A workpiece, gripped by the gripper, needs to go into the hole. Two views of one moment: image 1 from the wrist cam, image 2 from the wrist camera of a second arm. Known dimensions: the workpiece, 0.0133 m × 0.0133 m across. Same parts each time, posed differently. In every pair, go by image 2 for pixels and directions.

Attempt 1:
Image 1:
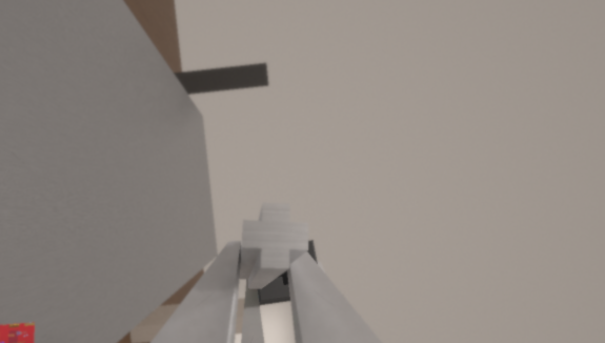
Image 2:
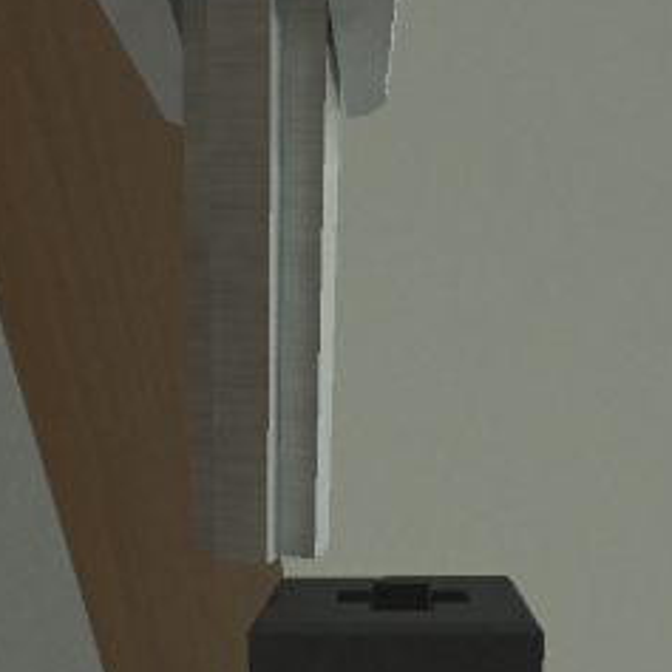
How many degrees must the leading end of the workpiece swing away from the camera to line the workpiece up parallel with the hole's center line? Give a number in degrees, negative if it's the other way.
-3
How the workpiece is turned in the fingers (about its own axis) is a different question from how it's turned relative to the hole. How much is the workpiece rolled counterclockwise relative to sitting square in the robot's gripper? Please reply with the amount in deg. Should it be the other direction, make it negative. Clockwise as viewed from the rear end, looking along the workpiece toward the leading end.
-3
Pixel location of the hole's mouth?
(400, 595)
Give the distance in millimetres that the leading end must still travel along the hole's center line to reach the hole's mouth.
5.3 mm

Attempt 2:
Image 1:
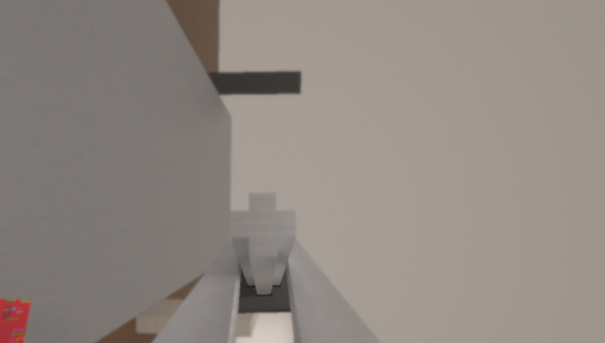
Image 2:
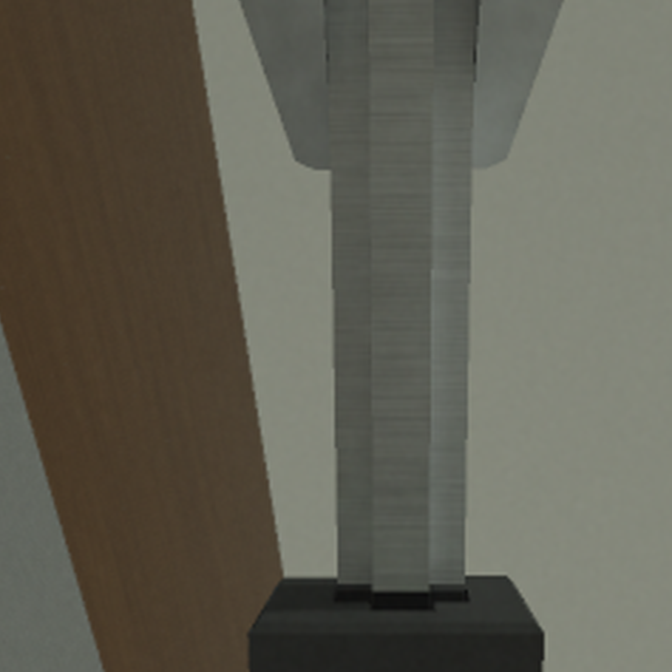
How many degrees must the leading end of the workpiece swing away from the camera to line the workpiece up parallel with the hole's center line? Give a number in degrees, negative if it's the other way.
0
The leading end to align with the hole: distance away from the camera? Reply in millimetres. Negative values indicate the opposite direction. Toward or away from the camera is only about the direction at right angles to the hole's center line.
0.0
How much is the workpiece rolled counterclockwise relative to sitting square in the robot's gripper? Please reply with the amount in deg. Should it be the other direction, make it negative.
0
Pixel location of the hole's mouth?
(400, 595)
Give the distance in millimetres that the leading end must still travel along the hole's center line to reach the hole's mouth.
1.8 mm
